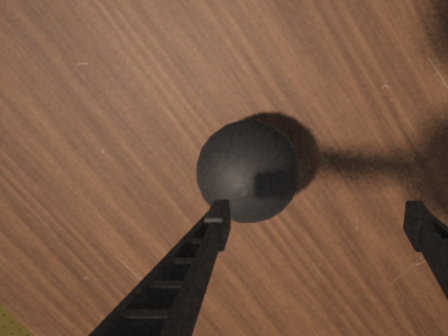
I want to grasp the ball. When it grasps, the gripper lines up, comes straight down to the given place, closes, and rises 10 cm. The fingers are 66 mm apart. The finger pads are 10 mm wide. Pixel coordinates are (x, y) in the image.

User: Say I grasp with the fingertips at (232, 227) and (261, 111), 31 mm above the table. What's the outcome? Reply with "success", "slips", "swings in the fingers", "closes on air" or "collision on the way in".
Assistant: success
